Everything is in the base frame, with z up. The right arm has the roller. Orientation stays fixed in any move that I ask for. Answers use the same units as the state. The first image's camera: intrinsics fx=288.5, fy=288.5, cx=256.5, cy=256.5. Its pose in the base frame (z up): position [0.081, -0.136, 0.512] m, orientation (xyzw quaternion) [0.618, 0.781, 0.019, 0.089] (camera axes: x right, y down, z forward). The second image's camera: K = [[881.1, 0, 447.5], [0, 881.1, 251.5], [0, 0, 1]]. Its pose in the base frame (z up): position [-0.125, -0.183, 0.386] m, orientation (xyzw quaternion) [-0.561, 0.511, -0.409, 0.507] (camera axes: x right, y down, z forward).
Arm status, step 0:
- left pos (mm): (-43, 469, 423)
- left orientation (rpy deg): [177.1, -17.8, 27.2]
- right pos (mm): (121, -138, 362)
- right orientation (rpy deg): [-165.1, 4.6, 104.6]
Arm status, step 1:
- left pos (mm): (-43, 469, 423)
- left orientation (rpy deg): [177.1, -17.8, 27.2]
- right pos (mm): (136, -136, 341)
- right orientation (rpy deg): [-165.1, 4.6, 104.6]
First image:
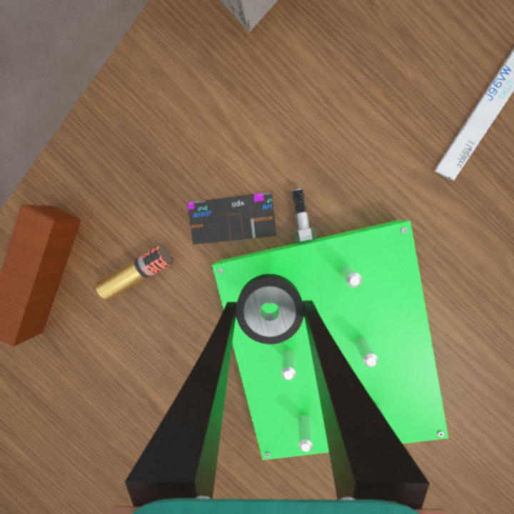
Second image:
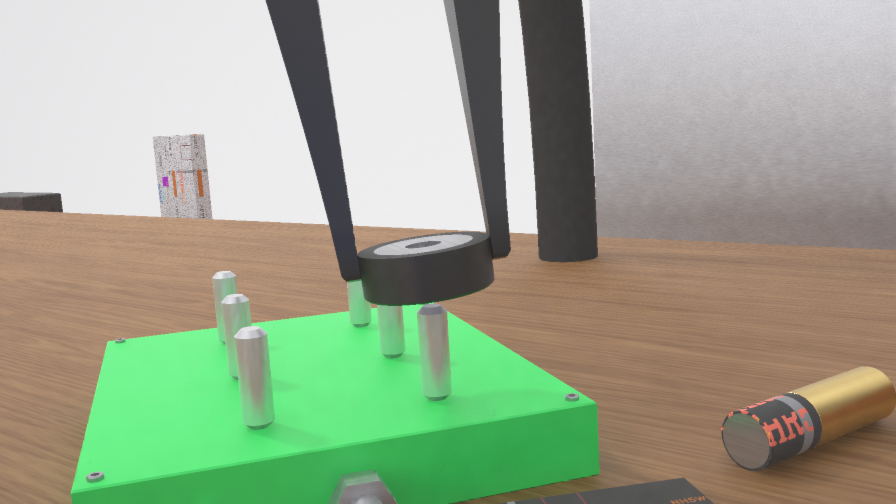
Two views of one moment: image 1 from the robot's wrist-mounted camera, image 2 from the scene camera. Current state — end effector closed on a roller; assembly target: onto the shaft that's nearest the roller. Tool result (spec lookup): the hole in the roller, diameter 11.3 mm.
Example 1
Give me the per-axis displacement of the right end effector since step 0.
(15, 2, -21)
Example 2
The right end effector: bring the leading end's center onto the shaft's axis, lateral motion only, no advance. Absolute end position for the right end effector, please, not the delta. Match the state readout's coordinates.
(133, -137, 341)
